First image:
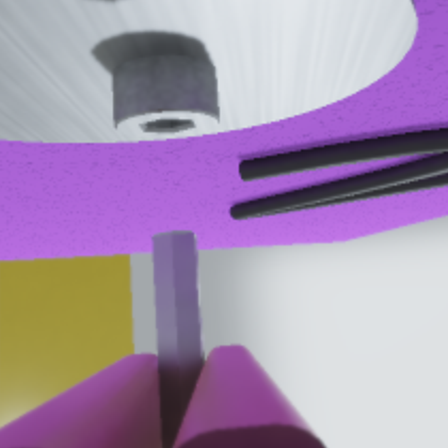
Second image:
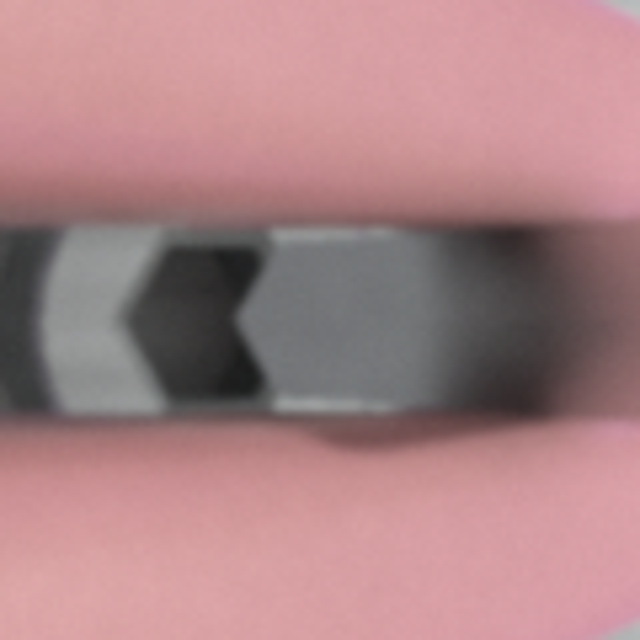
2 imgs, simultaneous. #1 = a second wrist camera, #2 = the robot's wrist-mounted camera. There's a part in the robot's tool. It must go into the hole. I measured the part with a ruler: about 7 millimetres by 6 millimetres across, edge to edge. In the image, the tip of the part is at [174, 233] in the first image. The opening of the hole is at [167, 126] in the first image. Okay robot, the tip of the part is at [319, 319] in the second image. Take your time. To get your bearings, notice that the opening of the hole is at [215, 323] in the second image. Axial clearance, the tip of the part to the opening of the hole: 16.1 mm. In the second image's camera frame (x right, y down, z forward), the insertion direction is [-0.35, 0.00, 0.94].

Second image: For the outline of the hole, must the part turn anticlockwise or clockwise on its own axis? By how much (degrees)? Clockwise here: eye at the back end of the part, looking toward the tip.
0°

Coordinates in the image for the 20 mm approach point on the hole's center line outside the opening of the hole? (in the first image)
[175, 260]

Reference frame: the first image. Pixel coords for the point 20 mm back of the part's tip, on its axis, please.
[182, 378]

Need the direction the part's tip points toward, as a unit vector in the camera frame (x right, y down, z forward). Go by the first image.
[-0.09, -0.96, 0.25]

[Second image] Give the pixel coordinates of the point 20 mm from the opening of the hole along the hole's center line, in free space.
[352, 323]

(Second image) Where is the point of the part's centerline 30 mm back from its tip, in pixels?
[590, 319]

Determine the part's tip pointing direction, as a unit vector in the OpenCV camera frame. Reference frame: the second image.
[-0.35, 0.00, 0.94]

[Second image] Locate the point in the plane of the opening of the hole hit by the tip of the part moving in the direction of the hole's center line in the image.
[212, 320]

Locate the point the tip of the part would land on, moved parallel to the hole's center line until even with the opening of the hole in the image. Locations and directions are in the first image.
[168, 125]
